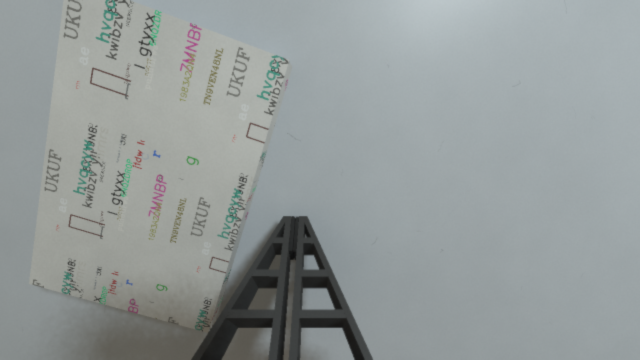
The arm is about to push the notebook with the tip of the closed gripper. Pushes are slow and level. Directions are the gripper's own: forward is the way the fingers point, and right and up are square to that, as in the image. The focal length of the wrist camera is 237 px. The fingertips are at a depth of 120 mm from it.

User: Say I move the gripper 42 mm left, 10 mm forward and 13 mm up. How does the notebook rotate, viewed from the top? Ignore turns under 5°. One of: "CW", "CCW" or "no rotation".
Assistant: no rotation
